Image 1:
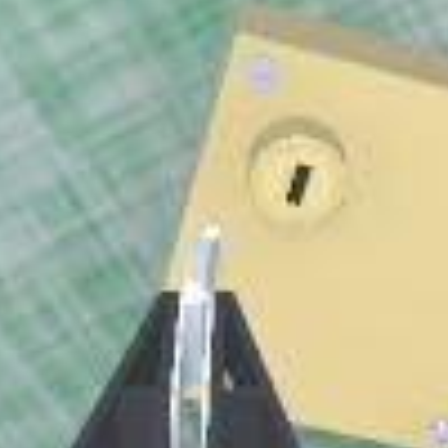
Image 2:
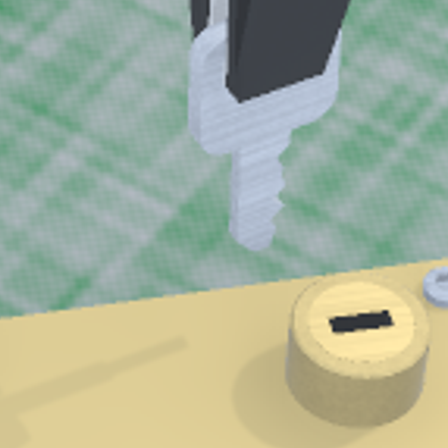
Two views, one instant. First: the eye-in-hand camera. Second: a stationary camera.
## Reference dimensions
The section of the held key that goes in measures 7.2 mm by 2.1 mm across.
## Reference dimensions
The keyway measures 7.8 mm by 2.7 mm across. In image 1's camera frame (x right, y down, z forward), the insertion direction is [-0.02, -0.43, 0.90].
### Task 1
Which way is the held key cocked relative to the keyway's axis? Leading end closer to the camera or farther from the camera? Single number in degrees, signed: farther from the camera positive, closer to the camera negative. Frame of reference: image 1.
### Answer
-1
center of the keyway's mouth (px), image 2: (361, 322)
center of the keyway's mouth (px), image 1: (298, 184)

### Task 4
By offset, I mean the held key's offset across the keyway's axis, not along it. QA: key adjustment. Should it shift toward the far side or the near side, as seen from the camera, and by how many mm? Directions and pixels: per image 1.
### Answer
Near side, 6.4 mm

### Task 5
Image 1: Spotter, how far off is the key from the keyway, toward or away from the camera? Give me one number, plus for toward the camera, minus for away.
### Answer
-6.4 mm
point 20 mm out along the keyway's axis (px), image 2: (375, 214)
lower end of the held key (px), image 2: (257, 243)

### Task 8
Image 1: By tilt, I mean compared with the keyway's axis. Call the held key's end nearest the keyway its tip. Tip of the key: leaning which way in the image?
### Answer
Right
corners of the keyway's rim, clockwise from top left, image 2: (327, 318), (388, 310), (394, 326), (333, 334)

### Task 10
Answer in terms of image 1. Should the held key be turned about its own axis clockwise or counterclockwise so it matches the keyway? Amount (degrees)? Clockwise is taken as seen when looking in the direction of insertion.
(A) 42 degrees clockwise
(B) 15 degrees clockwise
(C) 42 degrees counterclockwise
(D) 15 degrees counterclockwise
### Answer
B

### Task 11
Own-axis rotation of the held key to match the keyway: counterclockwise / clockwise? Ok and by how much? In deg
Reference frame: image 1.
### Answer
clockwise, 15 degrees
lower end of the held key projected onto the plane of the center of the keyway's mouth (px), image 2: (256, 260)
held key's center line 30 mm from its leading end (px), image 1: (199, 312)
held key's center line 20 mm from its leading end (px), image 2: (262, 129)
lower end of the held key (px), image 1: (214, 226)
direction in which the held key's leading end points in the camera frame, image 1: [0.04, -0.44, 0.89]
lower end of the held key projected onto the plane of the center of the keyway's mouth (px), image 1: (214, 218)
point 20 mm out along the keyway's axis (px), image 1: (303, 234)

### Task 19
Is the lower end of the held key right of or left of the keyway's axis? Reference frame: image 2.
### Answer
left

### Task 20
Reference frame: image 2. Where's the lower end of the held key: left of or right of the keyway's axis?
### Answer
left

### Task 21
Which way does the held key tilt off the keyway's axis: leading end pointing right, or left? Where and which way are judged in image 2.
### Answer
right
